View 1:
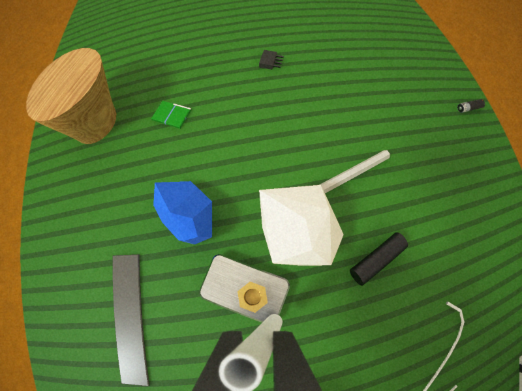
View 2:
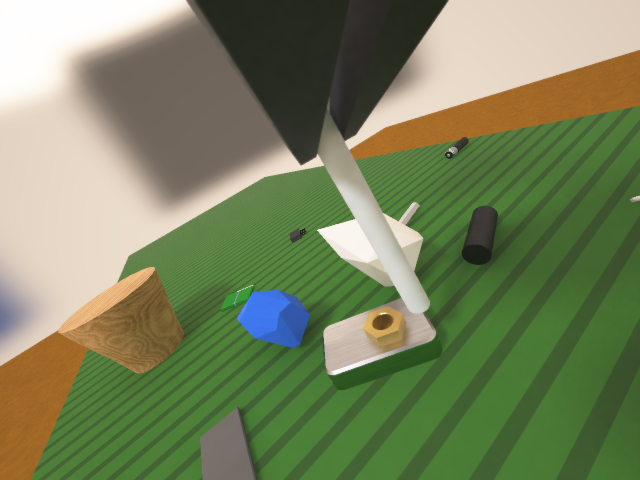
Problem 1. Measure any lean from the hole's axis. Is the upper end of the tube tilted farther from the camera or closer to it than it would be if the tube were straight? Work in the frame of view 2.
closer

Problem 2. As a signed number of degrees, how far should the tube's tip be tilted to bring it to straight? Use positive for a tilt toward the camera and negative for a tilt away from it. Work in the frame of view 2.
+2°

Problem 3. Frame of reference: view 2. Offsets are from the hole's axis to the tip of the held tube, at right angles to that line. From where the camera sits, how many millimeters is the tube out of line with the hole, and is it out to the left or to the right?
18.5 mm, to the right

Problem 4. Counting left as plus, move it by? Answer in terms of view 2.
18.5 mm

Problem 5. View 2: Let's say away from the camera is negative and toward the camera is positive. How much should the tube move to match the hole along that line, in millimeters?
-9.3 mm

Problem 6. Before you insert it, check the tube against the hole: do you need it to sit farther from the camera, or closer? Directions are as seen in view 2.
Farther

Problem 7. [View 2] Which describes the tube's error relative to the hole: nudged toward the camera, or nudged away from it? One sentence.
It's nudged toward the camera.

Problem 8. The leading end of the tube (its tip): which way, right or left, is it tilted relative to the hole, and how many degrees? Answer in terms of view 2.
Right, 6°

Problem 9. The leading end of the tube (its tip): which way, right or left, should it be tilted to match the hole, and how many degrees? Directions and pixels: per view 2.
Left, 6°

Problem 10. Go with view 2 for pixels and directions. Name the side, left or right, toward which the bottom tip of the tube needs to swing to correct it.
left
